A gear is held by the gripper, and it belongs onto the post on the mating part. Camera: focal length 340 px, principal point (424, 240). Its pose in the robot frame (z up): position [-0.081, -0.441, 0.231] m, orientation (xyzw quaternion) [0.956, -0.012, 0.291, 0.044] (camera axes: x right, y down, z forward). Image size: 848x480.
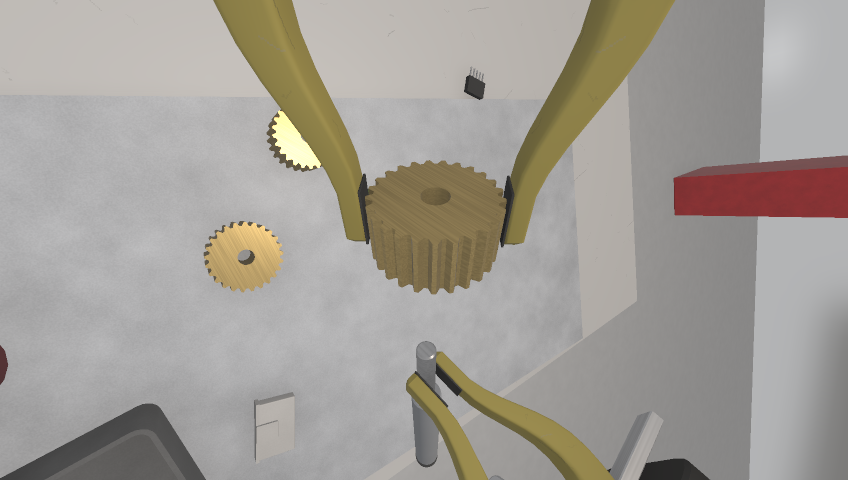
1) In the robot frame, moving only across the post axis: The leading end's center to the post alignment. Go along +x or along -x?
-x
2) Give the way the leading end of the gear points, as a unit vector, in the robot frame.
[0.34, -0.79, -0.51]
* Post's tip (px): (426, 349)
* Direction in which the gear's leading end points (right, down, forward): [0.00, 0.73, 0.68]
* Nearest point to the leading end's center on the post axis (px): (425, 266)
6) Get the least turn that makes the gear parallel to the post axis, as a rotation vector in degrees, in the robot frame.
[0, 0, 0]
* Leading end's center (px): (434, 245)
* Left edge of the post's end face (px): (417, 349)
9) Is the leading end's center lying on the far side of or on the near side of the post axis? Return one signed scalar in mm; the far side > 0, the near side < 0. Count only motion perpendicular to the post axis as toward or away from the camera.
+9.3
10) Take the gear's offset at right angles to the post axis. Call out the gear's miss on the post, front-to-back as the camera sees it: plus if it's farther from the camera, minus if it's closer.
+9.3 mm
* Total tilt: 0°
